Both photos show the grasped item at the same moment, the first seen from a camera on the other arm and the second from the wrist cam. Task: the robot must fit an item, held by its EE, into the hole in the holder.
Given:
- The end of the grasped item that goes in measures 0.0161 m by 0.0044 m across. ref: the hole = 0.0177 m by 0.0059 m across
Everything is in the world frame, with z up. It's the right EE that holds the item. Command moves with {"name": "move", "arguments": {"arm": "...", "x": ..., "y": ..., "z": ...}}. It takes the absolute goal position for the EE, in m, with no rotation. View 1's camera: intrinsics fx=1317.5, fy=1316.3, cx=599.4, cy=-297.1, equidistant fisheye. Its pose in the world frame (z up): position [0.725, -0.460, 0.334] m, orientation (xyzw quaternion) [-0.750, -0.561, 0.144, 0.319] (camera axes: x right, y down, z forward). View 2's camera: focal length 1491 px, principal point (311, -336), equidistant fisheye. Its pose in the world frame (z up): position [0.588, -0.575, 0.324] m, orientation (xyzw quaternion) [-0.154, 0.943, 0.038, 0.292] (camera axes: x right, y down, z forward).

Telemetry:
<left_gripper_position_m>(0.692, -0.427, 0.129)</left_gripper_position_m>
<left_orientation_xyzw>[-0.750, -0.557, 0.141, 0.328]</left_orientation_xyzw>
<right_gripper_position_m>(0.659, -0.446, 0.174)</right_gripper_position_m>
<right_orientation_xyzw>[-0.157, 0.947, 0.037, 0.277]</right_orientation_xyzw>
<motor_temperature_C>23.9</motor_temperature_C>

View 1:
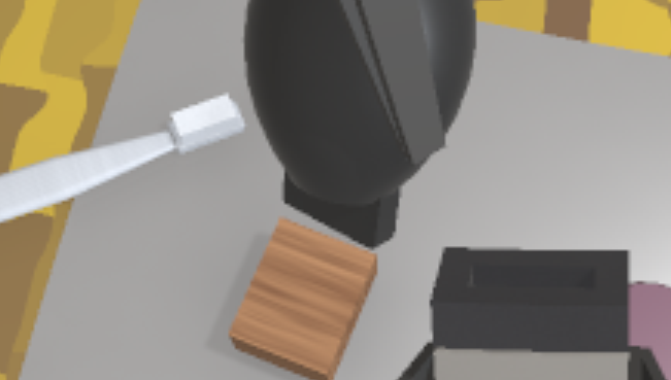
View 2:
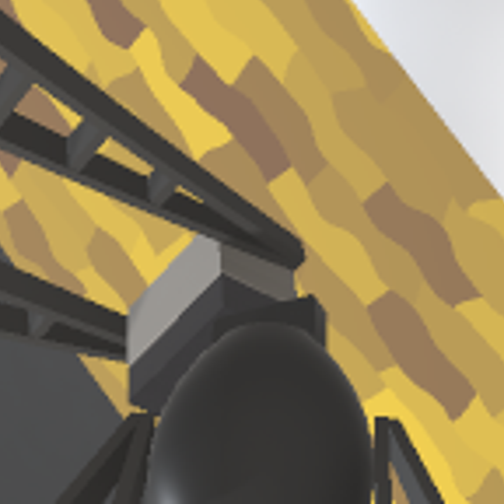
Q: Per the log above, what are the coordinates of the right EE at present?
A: (0.659, -0.446, 0.174)
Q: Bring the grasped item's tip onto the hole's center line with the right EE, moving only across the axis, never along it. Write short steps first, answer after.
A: Now at (0.659, -0.446, 0.174)
Move by (0.003, 0.027, -0.002)
x: 0.659 + 0.003 = 0.662
y: -0.446 + 0.027 = -0.419
z: 0.174 - 0.002 = 0.172
=> {"name": "move", "arguments": {"arm": "right", "x": 0.662, "y": -0.419, "z": 0.172}}
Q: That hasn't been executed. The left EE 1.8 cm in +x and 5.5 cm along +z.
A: {"name": "move", "arguments": {"arm": "left", "x": 0.710, "y": -0.427, "z": 0.184}}
